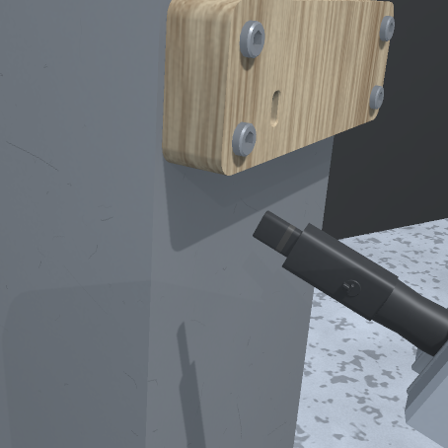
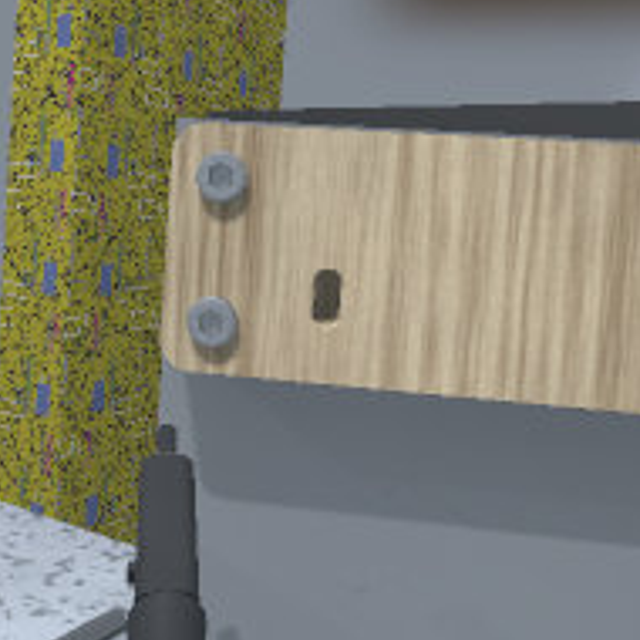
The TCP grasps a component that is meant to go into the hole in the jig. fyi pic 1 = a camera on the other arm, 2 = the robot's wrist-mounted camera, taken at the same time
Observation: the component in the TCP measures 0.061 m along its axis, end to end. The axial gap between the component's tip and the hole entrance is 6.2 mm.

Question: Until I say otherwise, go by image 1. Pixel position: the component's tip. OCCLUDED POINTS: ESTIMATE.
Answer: [259, 223]

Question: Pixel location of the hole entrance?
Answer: [275, 108]

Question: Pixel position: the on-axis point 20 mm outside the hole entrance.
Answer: [391, 127]

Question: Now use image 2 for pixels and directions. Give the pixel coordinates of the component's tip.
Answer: [166, 443]

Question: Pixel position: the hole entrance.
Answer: [327, 298]

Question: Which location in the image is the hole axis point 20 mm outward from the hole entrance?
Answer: [325, 317]

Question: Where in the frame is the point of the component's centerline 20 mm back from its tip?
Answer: [166, 605]

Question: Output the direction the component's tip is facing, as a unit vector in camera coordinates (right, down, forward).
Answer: [-0.04, -0.44, 0.90]

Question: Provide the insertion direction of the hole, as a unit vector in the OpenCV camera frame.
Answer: [0.15, -0.04, 0.99]

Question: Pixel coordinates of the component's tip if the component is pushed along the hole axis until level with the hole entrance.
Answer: [178, 429]

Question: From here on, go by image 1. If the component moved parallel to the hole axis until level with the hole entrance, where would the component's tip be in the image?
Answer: [225, 214]

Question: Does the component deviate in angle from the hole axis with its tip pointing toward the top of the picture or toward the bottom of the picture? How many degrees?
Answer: Up, 19 deg

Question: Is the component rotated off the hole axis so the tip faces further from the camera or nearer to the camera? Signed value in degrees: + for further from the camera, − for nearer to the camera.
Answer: -18

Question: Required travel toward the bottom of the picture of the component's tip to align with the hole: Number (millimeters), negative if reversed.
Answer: -18.4

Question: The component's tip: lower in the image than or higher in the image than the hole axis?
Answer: Lower

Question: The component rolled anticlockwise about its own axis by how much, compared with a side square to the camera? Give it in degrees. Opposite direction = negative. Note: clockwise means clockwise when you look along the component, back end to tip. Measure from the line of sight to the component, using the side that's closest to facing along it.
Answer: 27

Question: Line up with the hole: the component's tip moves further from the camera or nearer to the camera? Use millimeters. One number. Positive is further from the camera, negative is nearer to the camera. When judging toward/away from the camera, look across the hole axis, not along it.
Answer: 9.9

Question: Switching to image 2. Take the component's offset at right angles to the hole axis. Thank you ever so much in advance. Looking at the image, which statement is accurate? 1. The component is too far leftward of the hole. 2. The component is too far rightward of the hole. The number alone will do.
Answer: 1
